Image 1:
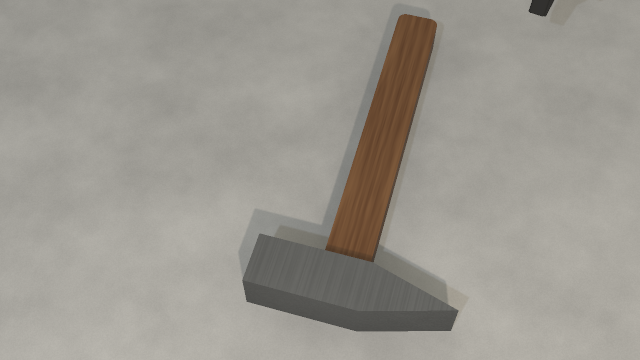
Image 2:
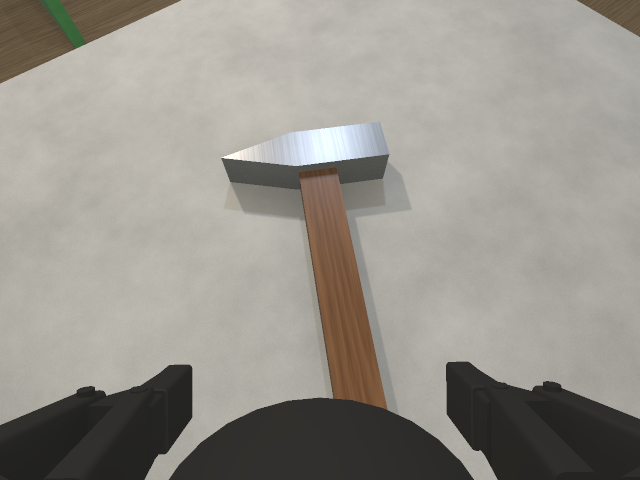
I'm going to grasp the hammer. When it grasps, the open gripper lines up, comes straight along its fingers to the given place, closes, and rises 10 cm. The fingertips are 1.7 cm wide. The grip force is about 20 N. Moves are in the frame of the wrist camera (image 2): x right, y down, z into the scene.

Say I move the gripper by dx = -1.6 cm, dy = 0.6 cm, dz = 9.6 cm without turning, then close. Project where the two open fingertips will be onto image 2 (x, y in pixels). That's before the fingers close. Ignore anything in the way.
(220, 338) and (367, 336)

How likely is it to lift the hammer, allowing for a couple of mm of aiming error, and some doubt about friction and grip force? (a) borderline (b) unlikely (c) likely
b
